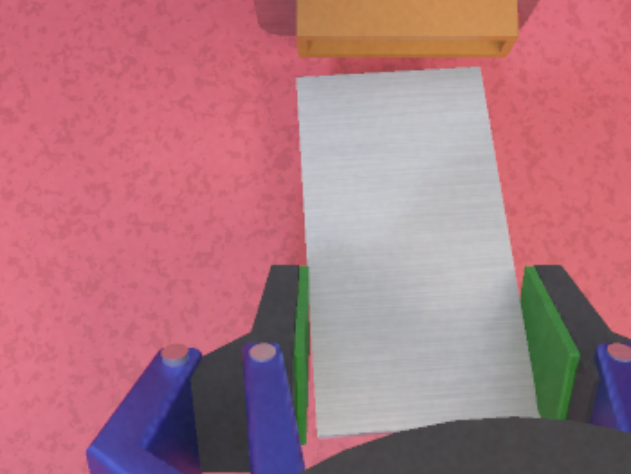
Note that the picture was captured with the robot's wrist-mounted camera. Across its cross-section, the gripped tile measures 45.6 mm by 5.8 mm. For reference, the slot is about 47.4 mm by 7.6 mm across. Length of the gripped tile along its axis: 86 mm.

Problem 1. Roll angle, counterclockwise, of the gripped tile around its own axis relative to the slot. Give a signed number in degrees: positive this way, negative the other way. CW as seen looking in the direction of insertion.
0

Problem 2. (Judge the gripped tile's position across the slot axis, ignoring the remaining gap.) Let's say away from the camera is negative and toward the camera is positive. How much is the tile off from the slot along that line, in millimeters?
-6.7 mm

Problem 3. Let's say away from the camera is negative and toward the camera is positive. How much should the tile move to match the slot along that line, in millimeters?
+6.7 mm

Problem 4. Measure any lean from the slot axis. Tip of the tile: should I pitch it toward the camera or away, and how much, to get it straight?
Toward, 11°

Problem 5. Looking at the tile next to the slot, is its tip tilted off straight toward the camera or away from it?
Its tip is tilted off away from the camera.

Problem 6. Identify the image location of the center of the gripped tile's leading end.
(387, 77)

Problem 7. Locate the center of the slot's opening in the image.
(405, 47)

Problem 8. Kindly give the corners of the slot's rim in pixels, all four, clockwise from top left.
(306, 40), (507, 40), (499, 53), (307, 53)

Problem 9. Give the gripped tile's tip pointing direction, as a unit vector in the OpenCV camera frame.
[-0.07, -0.93, 0.36]

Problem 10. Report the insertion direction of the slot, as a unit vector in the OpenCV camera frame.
[0.00, -0.99, 0.16]

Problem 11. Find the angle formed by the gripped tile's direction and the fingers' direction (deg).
42 degrees

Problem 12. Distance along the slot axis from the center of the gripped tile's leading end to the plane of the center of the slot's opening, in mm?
5.0 mm

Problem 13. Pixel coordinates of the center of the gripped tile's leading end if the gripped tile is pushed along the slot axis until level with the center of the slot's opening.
(387, 59)
